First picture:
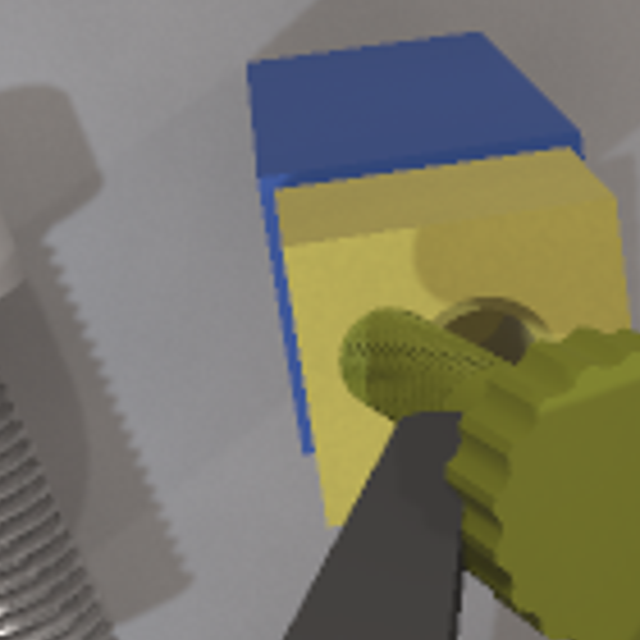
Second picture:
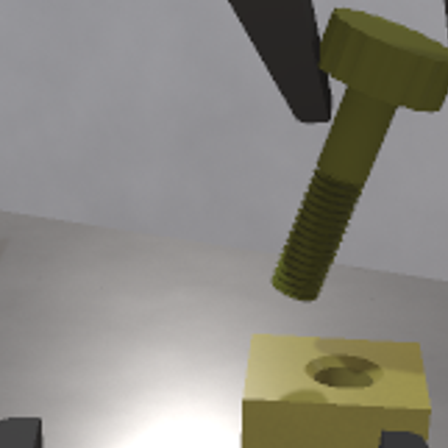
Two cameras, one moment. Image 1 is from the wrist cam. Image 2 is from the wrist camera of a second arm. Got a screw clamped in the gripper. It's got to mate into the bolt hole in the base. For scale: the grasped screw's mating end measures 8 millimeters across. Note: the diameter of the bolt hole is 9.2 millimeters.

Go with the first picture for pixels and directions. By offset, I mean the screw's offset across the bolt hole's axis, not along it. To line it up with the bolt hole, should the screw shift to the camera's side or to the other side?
the other side

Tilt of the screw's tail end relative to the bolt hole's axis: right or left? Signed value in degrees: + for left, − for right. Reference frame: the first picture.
-17

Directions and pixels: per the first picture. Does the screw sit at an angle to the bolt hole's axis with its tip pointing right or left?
Left
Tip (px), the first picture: [386, 356]
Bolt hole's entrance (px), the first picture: [486, 367]
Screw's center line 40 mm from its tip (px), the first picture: [632, 502]
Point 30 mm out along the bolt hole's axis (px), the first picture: [537, 480]
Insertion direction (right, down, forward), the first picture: [-0.20, -0.24, 0.95]
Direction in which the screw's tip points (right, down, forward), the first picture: [-0.49, -0.21, 0.85]
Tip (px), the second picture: [294, 289]
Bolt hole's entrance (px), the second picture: [344, 371]
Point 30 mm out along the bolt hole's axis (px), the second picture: [359, 180]
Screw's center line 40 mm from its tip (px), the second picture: [395, 39]
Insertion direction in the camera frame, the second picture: [-0.04, 0.91, 0.42]
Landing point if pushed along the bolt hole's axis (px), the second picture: [290, 354]
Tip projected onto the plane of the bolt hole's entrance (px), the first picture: [376, 321]

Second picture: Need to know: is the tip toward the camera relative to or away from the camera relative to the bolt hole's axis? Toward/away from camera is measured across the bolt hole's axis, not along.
Away

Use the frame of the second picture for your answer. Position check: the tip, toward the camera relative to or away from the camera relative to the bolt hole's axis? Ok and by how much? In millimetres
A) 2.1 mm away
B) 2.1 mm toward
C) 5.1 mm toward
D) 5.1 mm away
D
